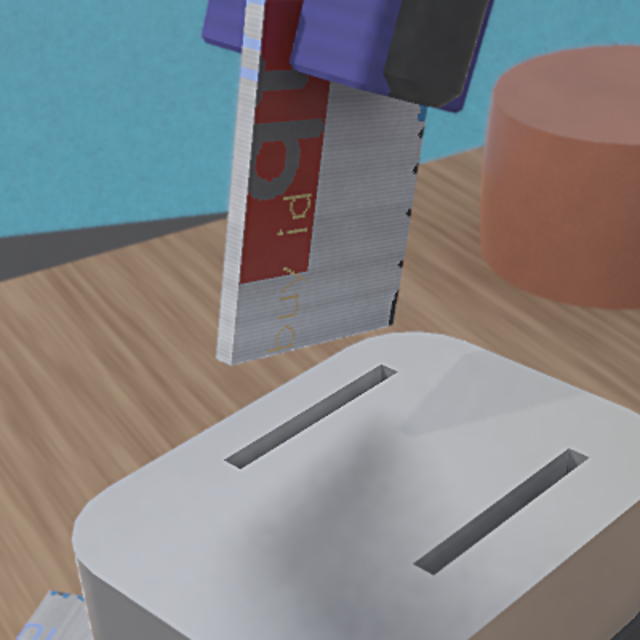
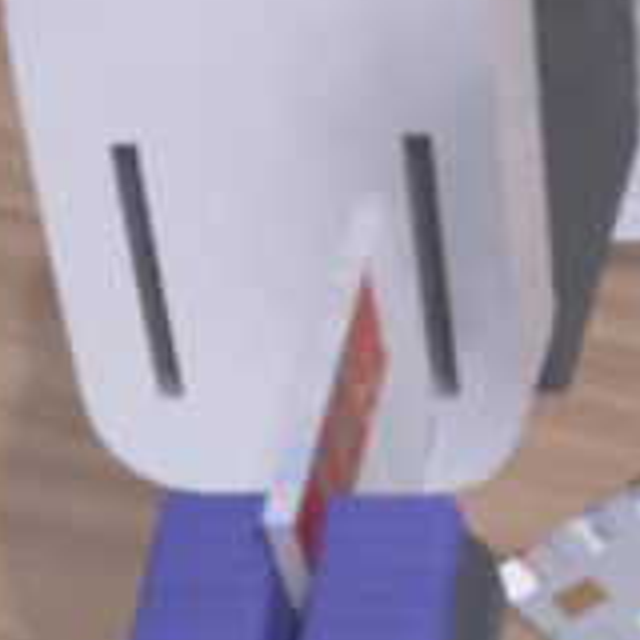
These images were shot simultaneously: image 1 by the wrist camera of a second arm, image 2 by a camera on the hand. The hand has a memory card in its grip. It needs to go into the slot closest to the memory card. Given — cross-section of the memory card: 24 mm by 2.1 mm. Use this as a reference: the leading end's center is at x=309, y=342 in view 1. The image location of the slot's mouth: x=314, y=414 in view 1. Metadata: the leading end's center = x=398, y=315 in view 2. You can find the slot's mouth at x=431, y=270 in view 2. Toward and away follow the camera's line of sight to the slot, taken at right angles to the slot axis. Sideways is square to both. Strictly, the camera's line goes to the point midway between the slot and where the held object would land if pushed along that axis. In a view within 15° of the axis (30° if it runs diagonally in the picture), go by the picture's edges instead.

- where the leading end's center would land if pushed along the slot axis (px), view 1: x=312, y=419

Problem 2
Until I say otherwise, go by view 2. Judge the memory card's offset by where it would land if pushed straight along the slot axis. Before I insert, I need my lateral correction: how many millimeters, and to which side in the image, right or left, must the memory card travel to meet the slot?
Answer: 0.8 mm, right

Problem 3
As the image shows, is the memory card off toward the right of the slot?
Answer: No
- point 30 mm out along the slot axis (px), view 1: x=302, y=136

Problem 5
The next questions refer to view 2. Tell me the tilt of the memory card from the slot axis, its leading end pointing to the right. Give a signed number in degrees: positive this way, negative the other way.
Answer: -7

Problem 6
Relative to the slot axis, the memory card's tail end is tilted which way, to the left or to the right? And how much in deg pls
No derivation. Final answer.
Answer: 7 degrees right
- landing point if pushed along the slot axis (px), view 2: x=424, y=262

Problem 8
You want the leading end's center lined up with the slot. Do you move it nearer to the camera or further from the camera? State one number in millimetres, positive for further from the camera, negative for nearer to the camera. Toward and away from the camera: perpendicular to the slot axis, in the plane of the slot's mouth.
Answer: 0.4
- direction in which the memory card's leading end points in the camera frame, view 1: [-0.11, 0.85, 0.52]
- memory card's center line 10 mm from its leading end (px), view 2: x=375, y=406
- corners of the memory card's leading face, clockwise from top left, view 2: x=359, y=194, x=387, y=193, x=434, y=423, x=410, y=423
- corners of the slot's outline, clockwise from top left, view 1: x=223, y=460, x=381, y=364, x=398, y=371, x=240, y=469
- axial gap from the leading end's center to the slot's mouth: 9.3 mm
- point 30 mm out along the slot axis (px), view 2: x=341, y=469

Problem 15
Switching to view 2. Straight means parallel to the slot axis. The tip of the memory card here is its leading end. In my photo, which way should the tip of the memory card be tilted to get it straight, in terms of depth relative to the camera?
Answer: Away from the camera

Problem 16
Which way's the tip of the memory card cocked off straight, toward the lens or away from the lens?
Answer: Toward
